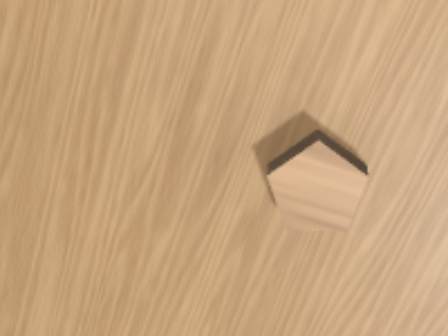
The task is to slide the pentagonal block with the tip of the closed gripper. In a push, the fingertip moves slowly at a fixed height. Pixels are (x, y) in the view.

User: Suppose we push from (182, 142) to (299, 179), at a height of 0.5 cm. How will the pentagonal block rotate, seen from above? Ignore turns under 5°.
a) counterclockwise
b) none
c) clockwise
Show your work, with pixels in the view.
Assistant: In the view, it goes mostly right.
The center of mass is at (317, 185).
The push's line passes through the center of mass.
Pushing right, through the center of mass, slides it with almost no turn.
Answer: b
